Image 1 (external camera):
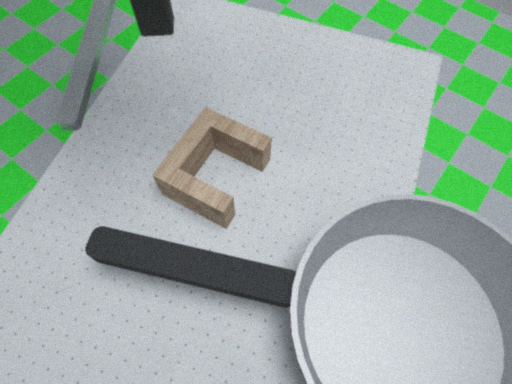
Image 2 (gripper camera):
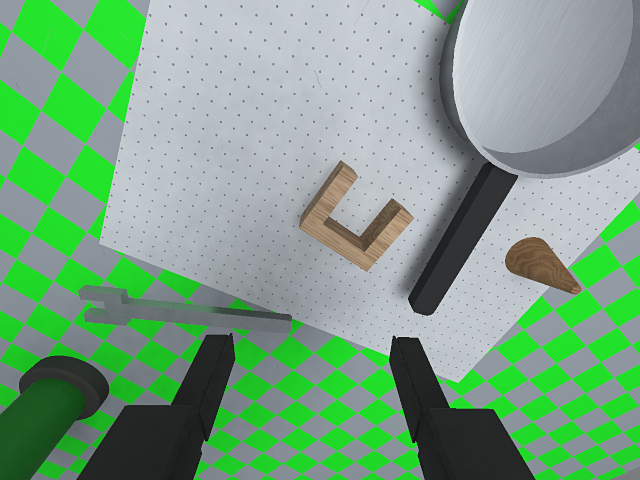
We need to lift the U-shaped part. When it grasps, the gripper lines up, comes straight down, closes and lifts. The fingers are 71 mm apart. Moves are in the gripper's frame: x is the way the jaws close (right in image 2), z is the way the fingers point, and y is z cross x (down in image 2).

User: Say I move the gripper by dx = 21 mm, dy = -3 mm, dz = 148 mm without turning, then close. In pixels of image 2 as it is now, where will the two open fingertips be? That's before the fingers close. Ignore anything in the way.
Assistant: [299, 224] and [376, 226]

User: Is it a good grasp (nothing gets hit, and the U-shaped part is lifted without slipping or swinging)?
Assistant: No.
